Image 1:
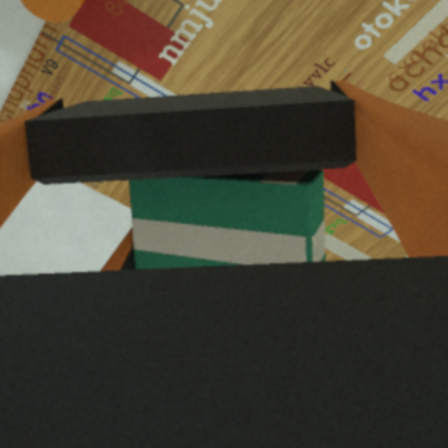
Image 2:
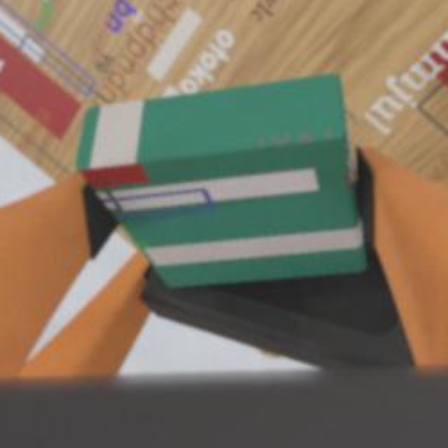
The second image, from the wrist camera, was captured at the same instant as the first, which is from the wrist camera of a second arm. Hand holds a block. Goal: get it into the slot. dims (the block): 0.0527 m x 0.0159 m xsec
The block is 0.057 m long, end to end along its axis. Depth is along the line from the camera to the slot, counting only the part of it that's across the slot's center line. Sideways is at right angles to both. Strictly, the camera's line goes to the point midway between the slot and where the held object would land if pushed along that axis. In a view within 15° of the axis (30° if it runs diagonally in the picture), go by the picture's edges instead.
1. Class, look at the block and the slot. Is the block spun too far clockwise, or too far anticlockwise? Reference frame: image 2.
anticlockwise
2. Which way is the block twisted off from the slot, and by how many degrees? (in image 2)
Counterclockwise, 21°
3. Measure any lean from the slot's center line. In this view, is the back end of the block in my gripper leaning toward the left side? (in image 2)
No
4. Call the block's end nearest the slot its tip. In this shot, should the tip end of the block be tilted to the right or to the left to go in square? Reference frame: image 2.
It should be tilted to the right.
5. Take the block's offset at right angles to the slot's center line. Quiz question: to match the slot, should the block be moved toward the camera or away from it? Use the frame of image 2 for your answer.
Toward it
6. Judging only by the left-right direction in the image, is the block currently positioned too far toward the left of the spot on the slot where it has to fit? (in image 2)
Yes
